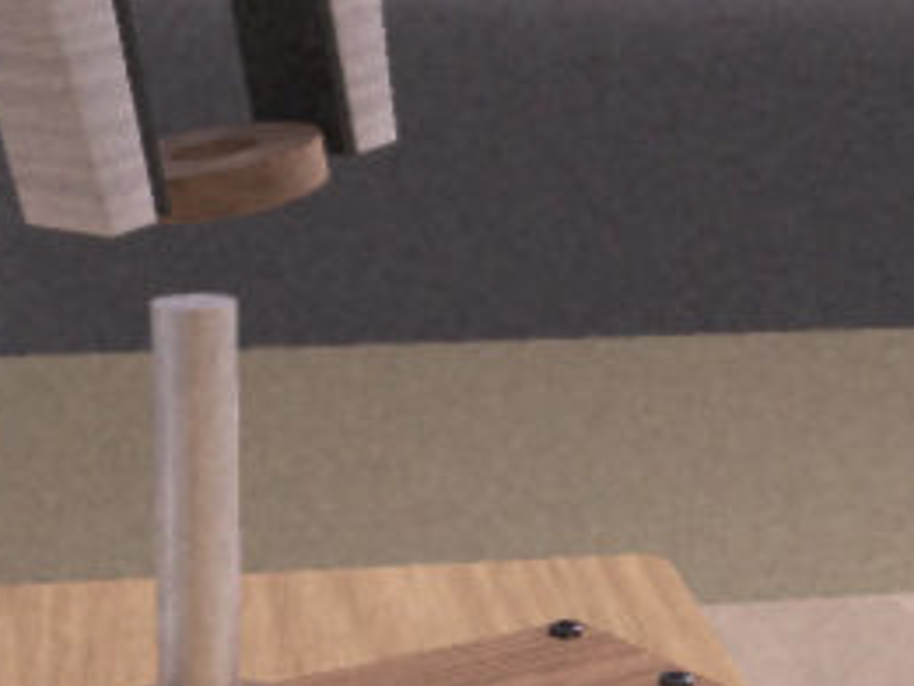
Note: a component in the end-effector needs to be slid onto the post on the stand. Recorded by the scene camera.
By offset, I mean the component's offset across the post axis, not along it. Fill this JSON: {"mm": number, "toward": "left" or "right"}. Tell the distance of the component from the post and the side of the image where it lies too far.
{"mm": 3.5, "toward": "right"}

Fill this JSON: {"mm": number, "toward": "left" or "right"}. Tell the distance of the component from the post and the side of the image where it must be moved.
{"mm": 3.5, "toward": "left"}

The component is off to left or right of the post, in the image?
Right

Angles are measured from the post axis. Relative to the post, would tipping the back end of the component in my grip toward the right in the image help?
Yes

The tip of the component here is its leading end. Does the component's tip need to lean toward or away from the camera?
It needs to lean toward the camera.

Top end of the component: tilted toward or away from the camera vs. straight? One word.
toward

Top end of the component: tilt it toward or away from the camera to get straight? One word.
away
